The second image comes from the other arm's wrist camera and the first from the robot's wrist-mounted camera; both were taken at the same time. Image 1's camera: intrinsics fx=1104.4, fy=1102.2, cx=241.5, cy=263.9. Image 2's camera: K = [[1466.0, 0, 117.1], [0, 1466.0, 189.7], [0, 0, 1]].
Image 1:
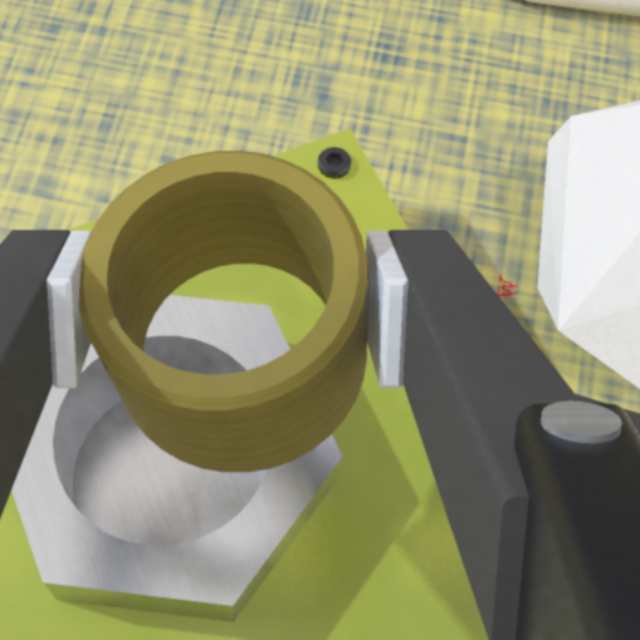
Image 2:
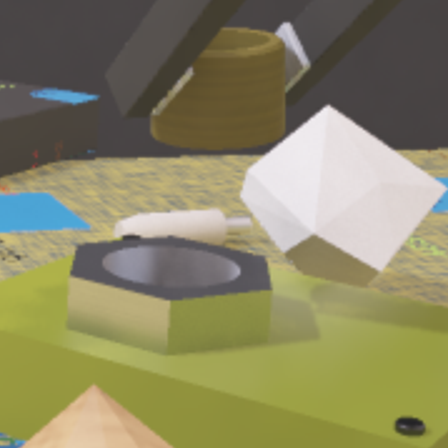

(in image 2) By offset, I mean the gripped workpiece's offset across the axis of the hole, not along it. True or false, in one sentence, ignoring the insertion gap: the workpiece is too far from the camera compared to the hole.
True, it is too far from the camera.
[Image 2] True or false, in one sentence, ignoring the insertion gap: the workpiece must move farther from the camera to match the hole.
False, it must not move farther from the camera.
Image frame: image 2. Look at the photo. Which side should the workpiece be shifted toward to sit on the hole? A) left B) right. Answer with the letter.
A
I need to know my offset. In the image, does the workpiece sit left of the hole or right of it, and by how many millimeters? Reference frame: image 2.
Right of it, 7.8 mm
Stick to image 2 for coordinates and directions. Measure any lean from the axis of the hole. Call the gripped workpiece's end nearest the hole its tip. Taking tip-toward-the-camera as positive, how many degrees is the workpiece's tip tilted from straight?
-3.3 degrees
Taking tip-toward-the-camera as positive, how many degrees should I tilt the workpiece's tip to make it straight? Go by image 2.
3.3 degrees
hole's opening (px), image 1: (162, 435)
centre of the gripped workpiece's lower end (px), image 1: (240, 350)
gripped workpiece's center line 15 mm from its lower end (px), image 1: (224, 289)
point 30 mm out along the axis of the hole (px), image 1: (144, 345)
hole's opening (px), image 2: (171, 265)
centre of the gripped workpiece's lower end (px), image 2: (218, 132)
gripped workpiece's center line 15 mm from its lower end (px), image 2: (217, 61)
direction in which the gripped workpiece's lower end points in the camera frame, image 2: [0.03, 0.96, 0.29]
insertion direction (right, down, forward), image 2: [-0.06, 0.97, 0.24]
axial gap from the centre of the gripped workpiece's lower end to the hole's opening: 27.7 mm
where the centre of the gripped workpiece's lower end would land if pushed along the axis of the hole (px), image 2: (208, 259)
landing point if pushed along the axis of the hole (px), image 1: (240, 433)
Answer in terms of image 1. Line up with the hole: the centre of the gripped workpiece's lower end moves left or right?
left
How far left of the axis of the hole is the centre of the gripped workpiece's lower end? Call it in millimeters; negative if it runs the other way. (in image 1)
-10.2
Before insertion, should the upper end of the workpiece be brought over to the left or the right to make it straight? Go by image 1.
right
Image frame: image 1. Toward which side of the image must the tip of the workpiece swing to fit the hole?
Left
